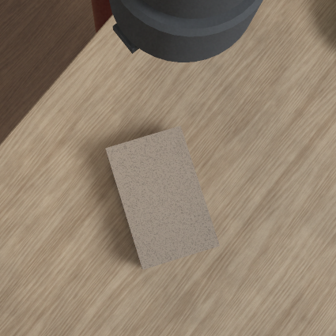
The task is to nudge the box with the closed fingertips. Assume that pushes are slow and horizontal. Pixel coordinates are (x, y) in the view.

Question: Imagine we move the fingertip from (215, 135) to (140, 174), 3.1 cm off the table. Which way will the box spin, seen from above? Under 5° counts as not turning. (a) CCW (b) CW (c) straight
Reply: a
